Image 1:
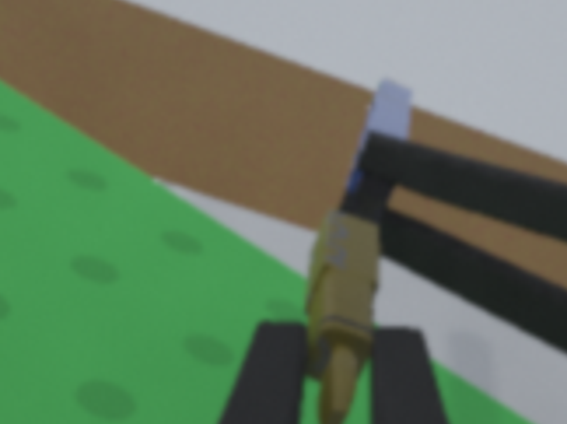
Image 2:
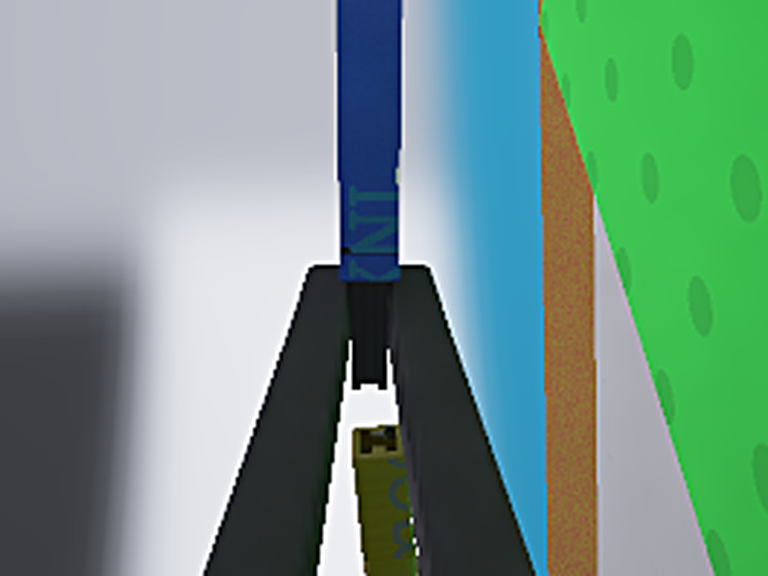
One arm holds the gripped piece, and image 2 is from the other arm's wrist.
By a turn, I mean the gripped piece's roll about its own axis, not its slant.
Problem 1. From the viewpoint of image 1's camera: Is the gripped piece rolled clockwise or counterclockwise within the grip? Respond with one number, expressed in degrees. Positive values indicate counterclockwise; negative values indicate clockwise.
-19

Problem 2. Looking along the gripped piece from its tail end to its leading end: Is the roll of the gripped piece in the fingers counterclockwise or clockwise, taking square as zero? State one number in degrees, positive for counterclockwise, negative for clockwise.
-19
